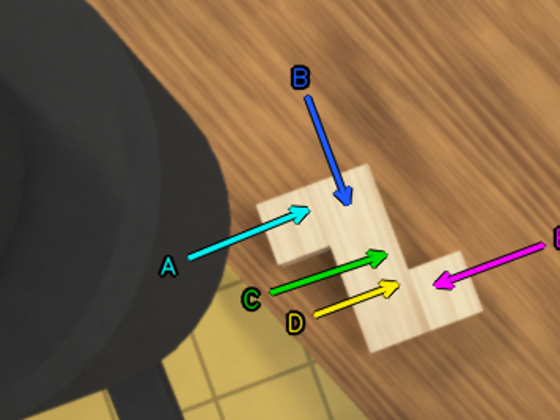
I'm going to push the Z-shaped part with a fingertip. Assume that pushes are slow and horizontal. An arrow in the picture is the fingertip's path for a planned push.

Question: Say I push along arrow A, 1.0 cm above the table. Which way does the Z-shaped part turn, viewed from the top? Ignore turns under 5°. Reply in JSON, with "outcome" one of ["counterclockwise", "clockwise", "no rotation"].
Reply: {"outcome": "clockwise"}
